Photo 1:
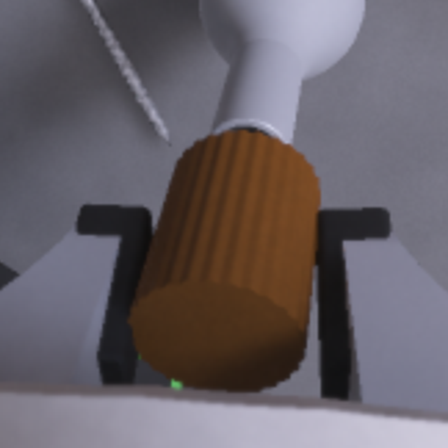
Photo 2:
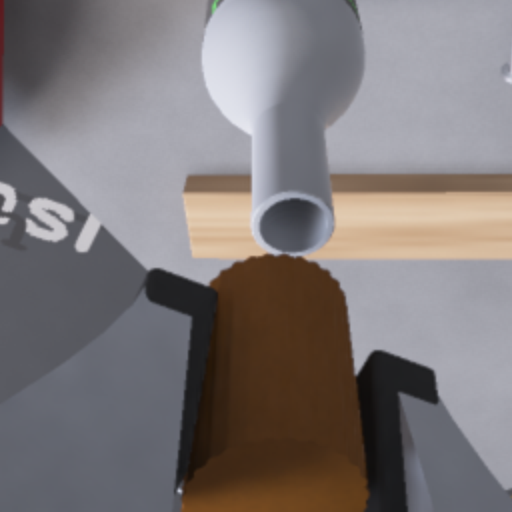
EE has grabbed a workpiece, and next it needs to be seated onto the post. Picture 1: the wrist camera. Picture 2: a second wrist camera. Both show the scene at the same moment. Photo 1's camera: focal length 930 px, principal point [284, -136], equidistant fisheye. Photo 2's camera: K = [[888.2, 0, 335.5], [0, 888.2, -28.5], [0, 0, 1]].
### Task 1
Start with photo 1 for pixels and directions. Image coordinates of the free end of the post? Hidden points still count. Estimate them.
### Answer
[247, 153]
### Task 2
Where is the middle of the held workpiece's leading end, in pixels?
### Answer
[246, 189]
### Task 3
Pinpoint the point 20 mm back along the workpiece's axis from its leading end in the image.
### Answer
[220, 321]
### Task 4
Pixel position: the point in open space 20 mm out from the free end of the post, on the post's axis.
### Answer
[222, 264]
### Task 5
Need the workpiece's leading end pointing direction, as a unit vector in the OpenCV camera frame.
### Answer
[0.09, -0.34, 0.94]
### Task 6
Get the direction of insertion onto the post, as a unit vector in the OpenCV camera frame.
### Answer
[0.10, -0.33, 0.94]
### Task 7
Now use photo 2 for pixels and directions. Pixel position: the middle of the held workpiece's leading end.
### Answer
[273, 311]
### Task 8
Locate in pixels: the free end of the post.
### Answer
[293, 225]
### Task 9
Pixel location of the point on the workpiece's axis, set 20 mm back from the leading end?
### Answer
[275, 477]
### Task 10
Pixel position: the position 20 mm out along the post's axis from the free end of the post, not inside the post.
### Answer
[300, 358]
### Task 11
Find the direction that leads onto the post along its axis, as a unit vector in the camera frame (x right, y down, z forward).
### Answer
[-0.08, -0.41, 0.91]
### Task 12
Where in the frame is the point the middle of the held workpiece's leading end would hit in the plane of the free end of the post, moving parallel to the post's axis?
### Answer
[271, 242]
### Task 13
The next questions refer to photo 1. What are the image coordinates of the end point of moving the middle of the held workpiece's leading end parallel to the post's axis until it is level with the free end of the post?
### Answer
[258, 132]
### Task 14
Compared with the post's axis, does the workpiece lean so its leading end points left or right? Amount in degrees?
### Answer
Left, 0.7°
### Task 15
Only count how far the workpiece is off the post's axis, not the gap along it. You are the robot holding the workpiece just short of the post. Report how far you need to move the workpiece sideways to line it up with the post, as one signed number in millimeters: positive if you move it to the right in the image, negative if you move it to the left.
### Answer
-1 mm
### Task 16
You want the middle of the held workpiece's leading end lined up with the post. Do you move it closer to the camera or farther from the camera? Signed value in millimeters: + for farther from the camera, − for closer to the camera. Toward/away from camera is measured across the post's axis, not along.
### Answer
4
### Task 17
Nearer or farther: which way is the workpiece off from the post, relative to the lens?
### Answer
Nearer
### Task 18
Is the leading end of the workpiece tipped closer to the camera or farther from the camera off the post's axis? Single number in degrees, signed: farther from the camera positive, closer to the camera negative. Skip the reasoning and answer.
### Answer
-0.5
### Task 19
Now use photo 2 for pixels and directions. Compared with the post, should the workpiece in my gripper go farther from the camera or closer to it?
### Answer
It should go closer to the camera.
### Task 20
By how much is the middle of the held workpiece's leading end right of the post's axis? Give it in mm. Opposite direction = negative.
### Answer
-3
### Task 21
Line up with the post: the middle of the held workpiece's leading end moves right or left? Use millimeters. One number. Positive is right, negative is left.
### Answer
3
